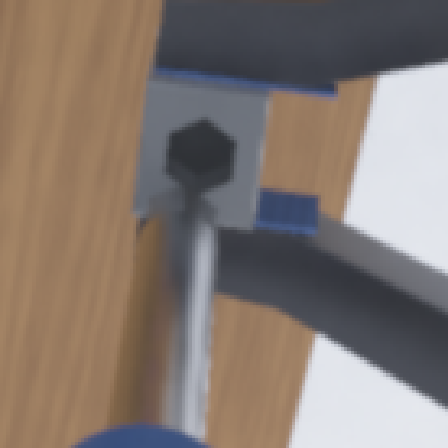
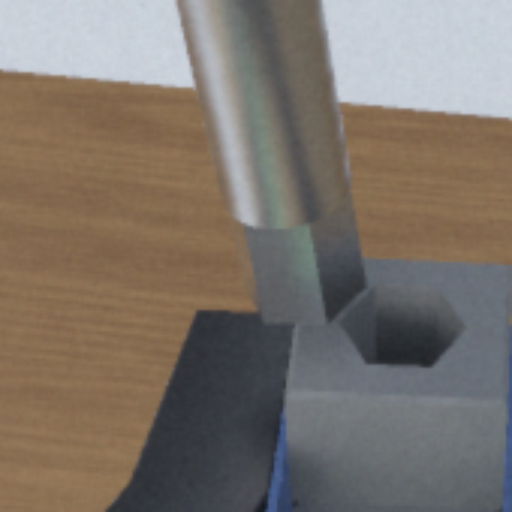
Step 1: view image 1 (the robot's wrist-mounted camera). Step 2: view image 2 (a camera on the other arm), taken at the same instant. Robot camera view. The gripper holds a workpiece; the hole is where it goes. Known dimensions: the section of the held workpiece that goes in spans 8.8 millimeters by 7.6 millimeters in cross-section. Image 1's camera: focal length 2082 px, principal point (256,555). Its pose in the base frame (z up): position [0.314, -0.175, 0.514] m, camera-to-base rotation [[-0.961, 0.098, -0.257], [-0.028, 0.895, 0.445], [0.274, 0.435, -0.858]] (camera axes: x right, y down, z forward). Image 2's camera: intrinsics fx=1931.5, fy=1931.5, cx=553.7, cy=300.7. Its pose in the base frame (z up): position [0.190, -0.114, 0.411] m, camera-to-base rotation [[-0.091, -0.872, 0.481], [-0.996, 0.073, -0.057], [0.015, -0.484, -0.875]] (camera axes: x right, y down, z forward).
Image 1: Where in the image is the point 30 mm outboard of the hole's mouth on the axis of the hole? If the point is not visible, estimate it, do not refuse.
(195,220)
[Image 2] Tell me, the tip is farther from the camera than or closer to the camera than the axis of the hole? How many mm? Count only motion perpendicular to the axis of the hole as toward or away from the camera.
Farther, 2.1 mm
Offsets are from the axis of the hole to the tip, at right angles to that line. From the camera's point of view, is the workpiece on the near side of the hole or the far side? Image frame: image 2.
The far side.
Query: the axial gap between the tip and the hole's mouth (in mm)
1.6 mm
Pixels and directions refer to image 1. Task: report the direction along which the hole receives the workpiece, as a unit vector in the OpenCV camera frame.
[-0.01, -0.39, 0.92]
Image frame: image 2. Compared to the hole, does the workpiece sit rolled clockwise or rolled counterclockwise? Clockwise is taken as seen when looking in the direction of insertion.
Clockwise
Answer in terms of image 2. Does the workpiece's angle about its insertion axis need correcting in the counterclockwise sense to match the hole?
Yes.
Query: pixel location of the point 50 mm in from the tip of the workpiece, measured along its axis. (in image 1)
(158,399)
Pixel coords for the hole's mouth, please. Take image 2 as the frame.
(402,325)
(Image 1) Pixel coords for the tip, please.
(180,218)
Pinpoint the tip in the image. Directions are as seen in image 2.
(306,291)
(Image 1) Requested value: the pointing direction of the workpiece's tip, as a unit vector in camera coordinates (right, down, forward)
[0.01, -0.48, 0.88]
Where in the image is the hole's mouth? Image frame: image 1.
(200,157)
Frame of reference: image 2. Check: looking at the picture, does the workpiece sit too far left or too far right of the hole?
Too far left
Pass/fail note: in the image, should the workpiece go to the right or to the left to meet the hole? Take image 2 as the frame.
To the right
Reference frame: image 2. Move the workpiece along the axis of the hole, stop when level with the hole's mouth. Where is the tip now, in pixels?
(306,306)
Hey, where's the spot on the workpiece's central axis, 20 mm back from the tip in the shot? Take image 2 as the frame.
(262,65)
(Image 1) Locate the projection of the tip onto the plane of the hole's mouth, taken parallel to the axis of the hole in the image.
(181,215)
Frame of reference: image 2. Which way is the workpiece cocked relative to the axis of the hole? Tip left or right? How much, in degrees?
Right, 6 degrees
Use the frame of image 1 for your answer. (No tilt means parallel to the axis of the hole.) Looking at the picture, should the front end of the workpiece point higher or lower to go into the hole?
lower
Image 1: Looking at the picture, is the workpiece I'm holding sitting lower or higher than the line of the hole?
lower
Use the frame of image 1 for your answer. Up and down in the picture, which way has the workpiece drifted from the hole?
Down
